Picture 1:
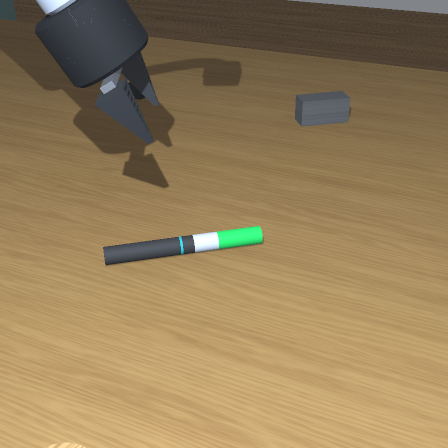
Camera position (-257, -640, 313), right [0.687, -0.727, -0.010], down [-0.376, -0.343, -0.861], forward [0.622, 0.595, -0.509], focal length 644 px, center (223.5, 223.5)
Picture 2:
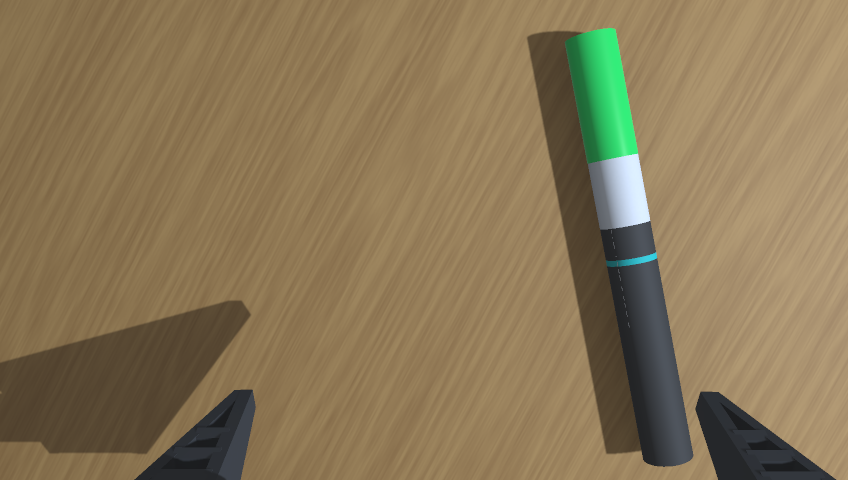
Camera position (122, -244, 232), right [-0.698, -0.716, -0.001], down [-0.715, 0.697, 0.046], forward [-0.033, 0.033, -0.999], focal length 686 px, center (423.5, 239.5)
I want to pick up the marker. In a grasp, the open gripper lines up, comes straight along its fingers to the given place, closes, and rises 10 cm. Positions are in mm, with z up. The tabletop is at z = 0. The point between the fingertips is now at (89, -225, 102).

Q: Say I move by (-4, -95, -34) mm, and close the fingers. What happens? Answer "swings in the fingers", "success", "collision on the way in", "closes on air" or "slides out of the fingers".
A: closes on air

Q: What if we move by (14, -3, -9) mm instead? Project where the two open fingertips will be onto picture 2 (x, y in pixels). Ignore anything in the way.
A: (225, 327) and (643, 328)

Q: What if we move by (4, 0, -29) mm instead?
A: (273, 353) and (637, 354)

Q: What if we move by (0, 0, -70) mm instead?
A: (313, 332) and (602, 333)
